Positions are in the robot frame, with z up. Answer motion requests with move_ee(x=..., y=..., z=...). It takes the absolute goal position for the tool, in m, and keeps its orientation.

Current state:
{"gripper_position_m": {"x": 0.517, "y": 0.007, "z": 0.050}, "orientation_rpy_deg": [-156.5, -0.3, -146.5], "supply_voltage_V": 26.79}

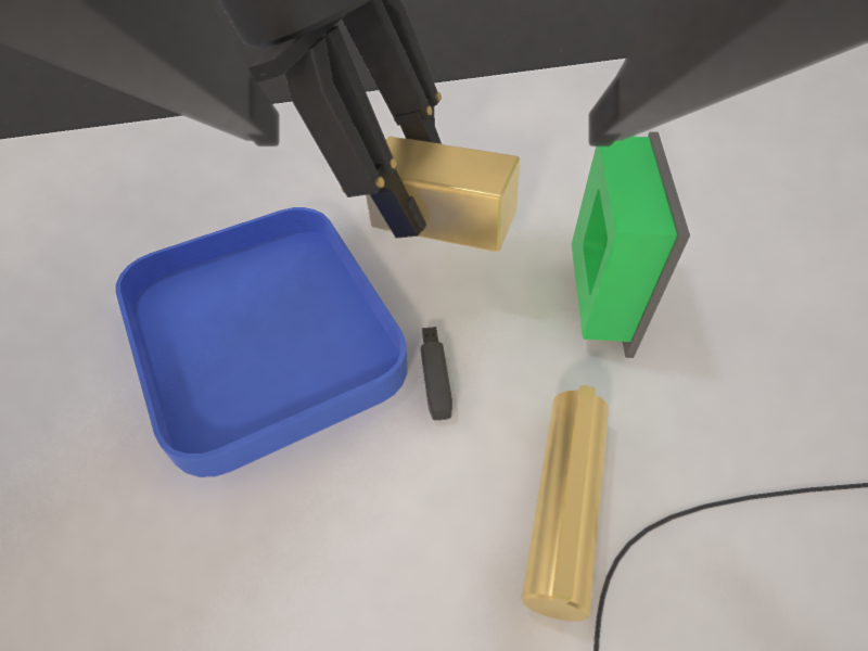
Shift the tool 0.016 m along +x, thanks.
move_ee(x=0.533, y=0.007, z=0.050)
